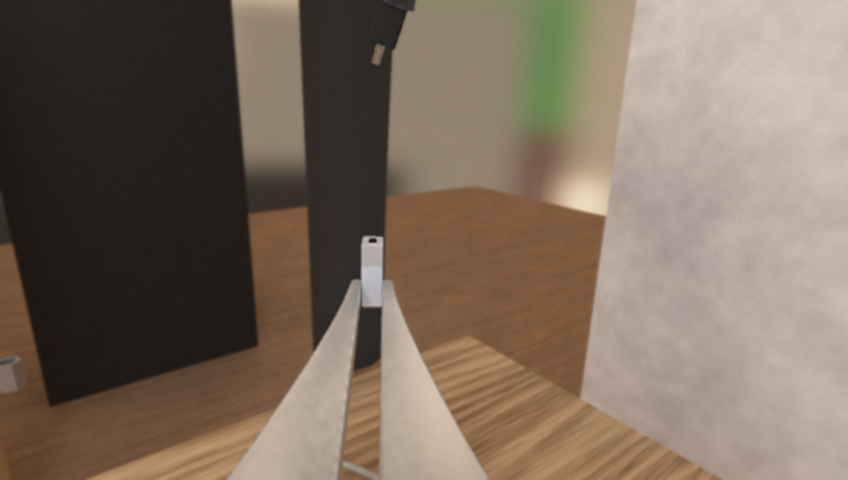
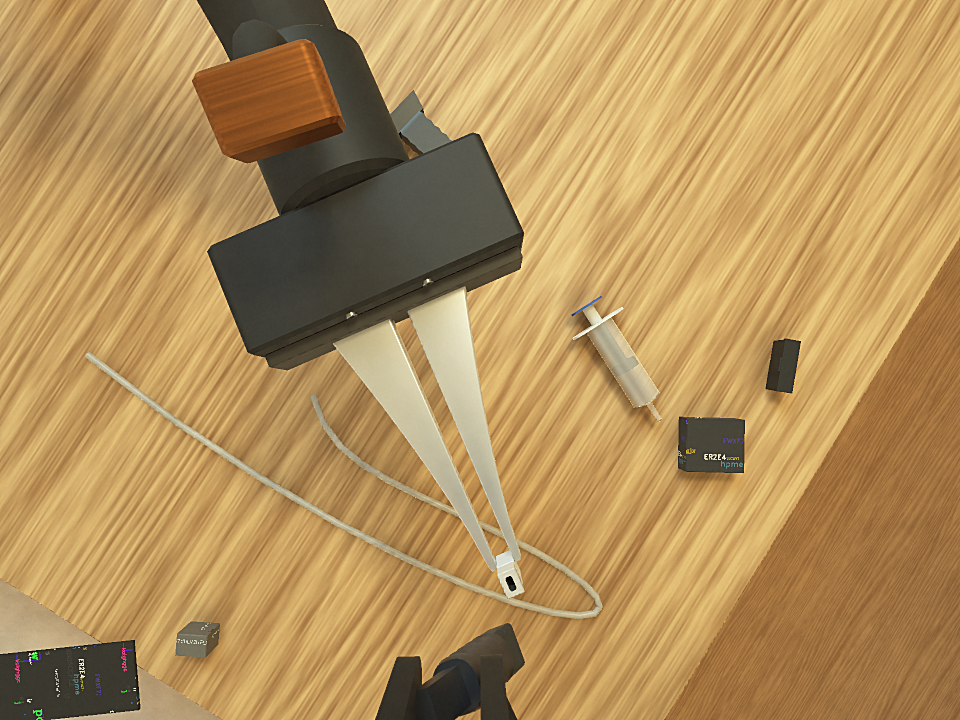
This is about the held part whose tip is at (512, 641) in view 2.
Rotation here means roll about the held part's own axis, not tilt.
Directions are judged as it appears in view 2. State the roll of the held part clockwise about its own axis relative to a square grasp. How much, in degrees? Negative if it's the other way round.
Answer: -21.6

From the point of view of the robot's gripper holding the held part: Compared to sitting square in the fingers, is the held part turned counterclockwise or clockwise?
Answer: counterclockwise
